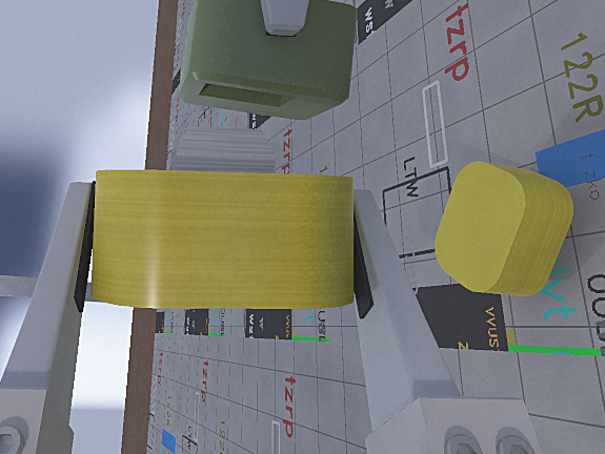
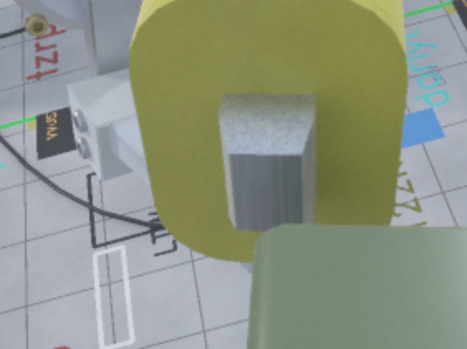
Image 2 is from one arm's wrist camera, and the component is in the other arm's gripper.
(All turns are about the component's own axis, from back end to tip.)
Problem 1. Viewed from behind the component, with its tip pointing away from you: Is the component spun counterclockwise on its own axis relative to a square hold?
No
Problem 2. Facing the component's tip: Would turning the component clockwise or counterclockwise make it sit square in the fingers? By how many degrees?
Clockwise, 6.0°
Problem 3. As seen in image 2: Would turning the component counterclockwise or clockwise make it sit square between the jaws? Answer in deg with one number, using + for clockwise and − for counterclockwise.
+6.0
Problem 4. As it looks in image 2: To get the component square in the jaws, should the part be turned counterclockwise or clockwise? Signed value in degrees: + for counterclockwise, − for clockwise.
-6.0
